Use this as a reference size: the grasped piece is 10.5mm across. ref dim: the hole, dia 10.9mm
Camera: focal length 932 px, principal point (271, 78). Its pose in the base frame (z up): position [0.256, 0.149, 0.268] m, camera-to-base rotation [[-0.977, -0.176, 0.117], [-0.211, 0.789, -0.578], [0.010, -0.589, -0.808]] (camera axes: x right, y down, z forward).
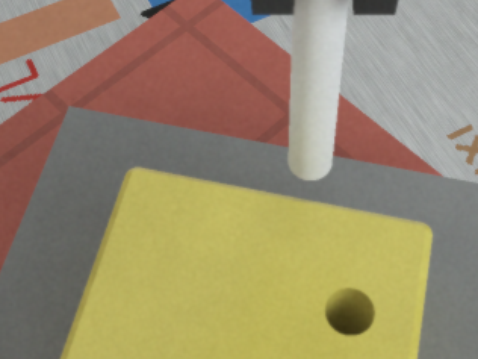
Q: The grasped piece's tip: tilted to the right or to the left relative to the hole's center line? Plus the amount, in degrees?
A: Right, 1 degree
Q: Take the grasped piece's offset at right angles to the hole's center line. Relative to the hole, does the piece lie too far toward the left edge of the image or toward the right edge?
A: It lies too far toward the left edge.
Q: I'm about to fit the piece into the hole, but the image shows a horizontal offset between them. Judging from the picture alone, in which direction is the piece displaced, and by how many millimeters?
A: Left, 13.4 mm.
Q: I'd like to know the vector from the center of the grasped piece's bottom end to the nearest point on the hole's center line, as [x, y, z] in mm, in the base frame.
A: [-15.5, 35.2, 0.0]
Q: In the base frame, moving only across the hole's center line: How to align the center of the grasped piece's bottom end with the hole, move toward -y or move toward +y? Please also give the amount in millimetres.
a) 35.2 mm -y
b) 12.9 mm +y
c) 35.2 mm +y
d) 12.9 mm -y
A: c
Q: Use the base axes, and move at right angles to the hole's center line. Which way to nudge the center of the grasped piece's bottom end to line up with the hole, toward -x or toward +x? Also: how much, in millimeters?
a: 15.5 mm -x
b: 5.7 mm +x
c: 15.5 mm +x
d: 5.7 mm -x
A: a
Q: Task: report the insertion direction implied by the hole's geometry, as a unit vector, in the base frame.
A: [0.00, 0.00, -1.00]
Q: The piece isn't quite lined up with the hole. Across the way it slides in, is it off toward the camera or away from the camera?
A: away
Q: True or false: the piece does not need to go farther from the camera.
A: True
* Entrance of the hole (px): (349, 311)
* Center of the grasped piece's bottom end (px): (310, 161)
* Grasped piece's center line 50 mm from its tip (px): (318, 30)
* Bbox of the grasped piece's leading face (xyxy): [288, 142, 331, 180]
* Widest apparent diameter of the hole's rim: 51 px
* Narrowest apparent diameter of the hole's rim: 47 px
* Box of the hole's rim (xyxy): [324, 288, 374, 335]
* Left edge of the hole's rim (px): (325, 307)
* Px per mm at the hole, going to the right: 4.6
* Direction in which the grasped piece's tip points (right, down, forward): [0.00, 0.59, 0.81]
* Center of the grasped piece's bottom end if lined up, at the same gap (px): (349, 311)
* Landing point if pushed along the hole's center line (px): (310, 161)
